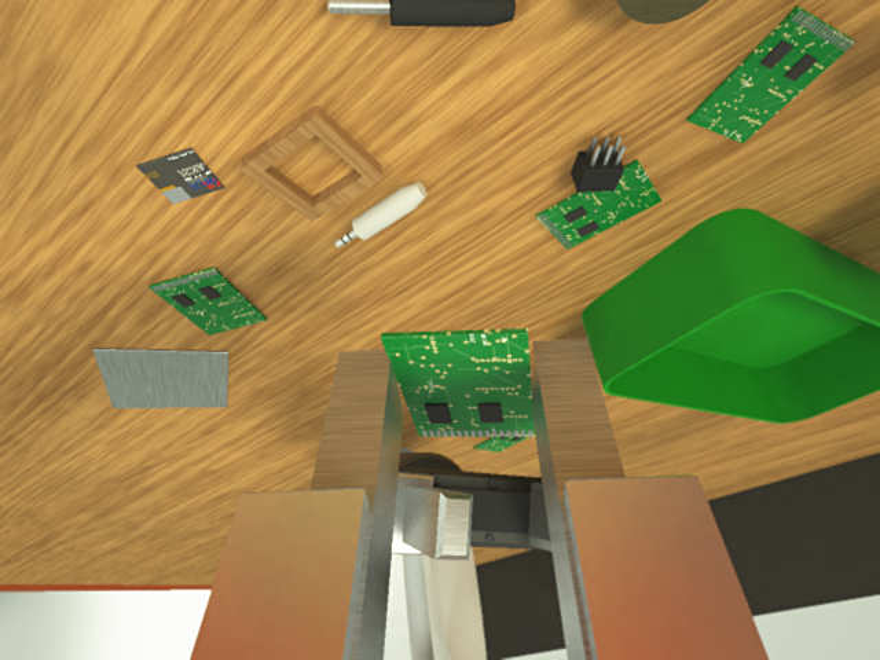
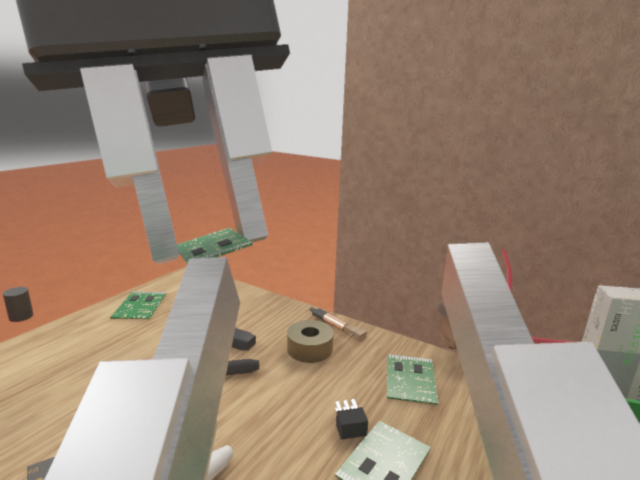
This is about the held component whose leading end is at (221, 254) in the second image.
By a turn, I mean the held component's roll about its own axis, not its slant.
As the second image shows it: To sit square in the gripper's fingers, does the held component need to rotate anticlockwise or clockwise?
clockwise

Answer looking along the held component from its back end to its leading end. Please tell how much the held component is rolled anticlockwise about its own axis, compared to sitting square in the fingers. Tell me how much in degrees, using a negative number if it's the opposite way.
-5

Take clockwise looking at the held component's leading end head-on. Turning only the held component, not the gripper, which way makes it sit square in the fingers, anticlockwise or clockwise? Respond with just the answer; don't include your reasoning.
clockwise

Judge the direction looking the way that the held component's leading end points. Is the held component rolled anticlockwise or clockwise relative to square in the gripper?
clockwise
